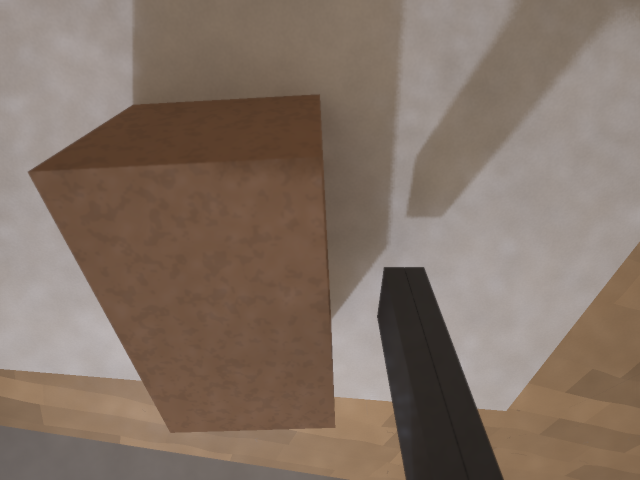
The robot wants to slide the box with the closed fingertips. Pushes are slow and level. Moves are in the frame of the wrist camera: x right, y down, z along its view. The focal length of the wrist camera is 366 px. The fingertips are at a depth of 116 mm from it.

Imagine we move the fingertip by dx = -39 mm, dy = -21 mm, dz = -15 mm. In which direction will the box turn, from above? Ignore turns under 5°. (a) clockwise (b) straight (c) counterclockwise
c

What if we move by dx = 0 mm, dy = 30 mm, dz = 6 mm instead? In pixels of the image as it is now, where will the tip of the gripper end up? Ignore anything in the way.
(394, 379)

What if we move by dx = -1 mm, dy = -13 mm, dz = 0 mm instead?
(397, 251)
